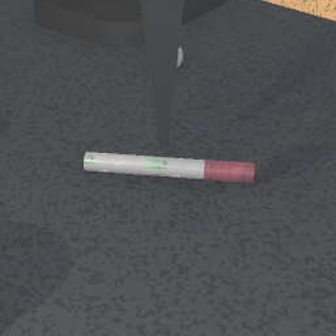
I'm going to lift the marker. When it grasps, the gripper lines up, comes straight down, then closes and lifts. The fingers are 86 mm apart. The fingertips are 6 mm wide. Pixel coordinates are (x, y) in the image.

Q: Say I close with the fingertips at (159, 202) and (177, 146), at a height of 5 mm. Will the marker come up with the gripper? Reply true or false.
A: true
